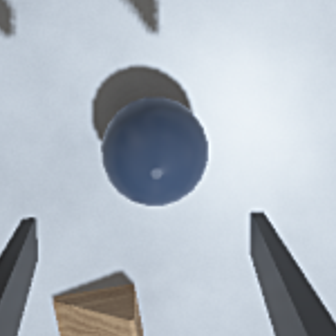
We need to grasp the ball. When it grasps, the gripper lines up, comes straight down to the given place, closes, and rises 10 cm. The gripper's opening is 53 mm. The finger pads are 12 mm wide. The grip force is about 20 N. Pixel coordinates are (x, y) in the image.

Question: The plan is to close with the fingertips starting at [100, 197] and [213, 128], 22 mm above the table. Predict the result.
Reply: It's held firmly, and lifts cleanly.
